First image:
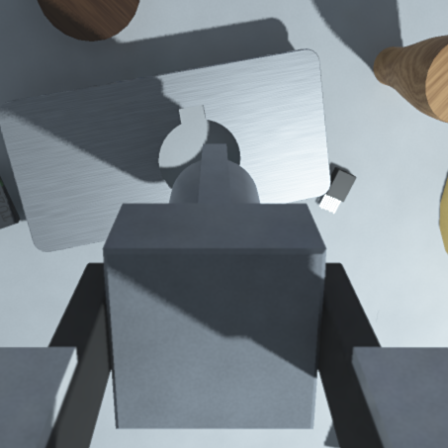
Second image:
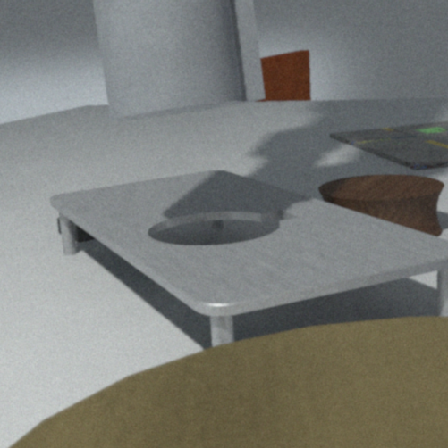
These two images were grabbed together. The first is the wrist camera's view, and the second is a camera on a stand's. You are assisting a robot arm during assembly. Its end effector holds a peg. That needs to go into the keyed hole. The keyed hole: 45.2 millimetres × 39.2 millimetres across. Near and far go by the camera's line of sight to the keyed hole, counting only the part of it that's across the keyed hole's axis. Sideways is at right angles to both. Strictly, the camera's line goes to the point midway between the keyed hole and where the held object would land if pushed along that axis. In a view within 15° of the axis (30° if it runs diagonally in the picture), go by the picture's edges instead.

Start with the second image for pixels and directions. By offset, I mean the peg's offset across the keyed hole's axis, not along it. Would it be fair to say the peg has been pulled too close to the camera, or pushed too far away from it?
pulled
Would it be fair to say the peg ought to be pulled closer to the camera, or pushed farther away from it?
pushed
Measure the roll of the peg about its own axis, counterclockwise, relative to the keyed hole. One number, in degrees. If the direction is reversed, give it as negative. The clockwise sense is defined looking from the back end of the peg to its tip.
-9
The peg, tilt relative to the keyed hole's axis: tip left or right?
right
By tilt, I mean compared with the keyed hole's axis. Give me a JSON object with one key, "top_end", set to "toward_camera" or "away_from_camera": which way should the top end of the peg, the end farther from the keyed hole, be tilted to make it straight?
{"top_end": "toward_camera"}
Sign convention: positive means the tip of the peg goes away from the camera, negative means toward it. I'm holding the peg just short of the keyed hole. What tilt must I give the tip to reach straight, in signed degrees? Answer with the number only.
9
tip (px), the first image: [214, 201]
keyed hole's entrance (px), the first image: [200, 160]
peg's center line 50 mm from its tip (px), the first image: [214, 251]
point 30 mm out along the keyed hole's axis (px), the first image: [210, 177]
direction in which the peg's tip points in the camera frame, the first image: [0.00, -0.34, 0.94]
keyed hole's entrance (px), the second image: [213, 227]
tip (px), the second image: [176, 111]
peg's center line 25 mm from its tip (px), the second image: [163, 20]
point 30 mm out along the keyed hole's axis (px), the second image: [207, 125]
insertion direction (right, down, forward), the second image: [0.09, 0.96, 0.28]
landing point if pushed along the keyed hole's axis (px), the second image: [185, 231]
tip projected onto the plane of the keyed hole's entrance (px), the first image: [202, 178]
